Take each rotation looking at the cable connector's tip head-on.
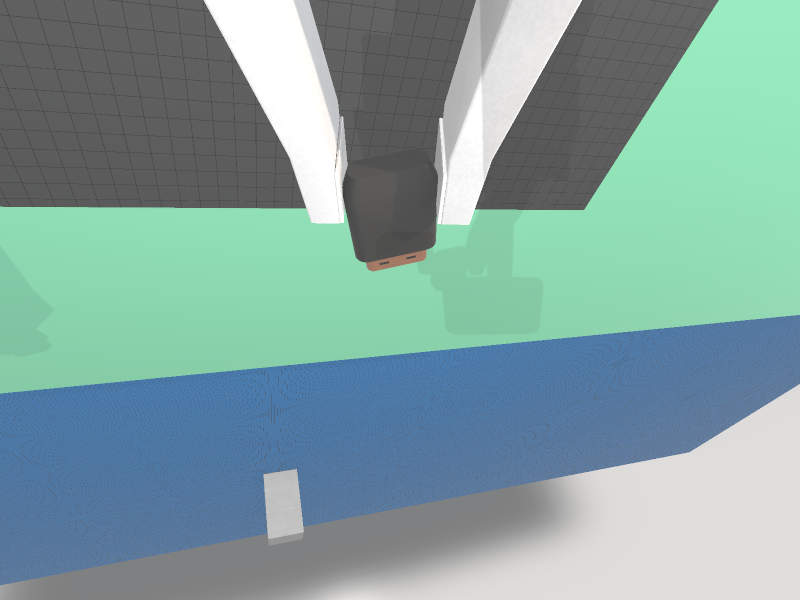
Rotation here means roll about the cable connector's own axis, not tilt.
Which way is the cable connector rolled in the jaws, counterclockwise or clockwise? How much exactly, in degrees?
clockwise, 13°

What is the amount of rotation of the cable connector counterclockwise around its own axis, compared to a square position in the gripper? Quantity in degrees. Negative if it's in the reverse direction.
-13
